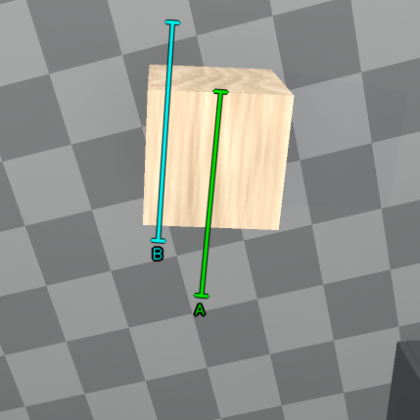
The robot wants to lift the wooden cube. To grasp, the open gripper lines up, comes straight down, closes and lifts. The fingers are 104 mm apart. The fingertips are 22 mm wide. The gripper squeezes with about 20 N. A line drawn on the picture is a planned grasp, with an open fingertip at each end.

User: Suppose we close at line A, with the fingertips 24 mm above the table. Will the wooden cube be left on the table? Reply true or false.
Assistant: true
